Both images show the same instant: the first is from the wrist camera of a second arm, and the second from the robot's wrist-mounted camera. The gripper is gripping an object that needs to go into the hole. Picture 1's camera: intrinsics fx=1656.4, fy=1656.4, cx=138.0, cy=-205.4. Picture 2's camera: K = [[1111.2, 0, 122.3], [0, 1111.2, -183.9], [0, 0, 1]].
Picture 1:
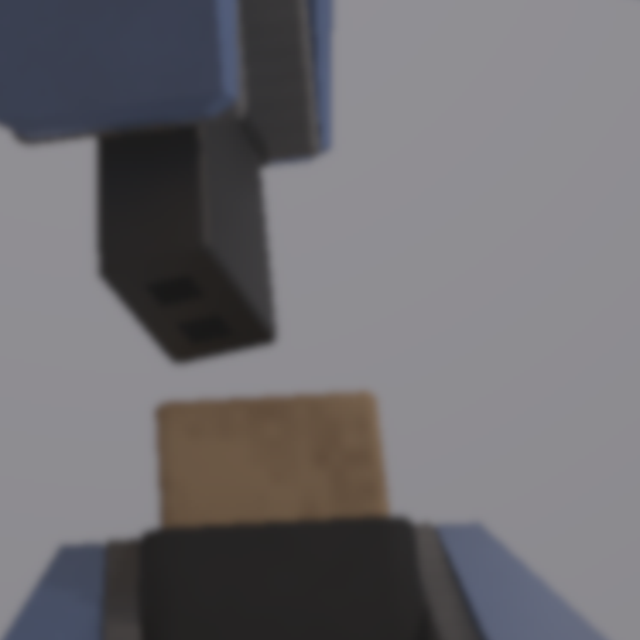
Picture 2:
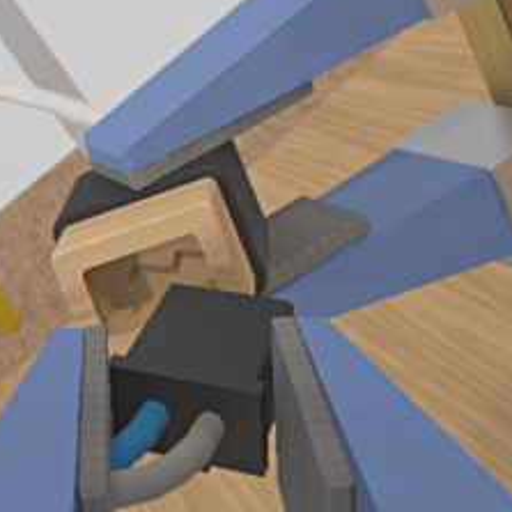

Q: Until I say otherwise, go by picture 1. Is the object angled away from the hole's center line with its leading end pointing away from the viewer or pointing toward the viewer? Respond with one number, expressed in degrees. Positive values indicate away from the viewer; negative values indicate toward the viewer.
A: -15

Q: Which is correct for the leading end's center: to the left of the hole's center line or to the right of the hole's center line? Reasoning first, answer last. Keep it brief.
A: Leading end at [190, 310], hole at [260, 425]
Gap along the axis ≈ 6.3 mm
Pushed straight in, it lands at [195, 403]
Its miss has a component of 62.6 px to the left
Scale that way ≈ 14.09 px/mm
Offset = 62.6 / 14.09 = 4.4 mm
Final answer: Left

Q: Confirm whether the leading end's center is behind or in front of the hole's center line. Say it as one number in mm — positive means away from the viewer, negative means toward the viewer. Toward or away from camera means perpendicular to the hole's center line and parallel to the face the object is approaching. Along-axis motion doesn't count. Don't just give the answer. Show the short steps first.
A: Picture 1: leading end at [190, 310], hole at [260, 425]
Picture 2: leading end at [232, 324], hole at [150, 285]
Let g be the gap along the axis, d the offset away from picture 1's camera, and s the offset to the right in picture 1
s ≈ -4.4 mm
In picture 1 it looks 7.8 mm out along the axis: 0.98 g - 0.18 d = 7.8
In picture 2 it looks 10.2 mm across the axis (right is positive): -0.83 d - 0.56 s = 10.2
Solving: g = 6.2 mm, d = -9.3 mm
Final answer: -9.3

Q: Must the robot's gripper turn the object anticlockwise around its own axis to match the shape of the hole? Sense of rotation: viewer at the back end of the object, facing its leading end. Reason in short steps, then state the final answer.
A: Across its leading end, its midline runs from [134, 323] to [247, 297]
Matched to the hole, that would run from [130, 313] to [250, 308]
So it's rolled about 20° clockwise
Final answer: Yes
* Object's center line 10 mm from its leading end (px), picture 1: [183, 187]
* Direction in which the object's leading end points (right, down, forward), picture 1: [0.03, 0.70, -0.72]
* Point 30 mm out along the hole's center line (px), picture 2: [113, 431]
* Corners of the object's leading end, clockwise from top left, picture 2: [169, 280], [294, 300], [297, 369], [173, 347]
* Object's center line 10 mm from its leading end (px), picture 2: [206, 375]
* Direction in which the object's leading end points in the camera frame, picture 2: [0.38, -0.14, 0.92]
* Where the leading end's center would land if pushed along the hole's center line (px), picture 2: [234, 298]
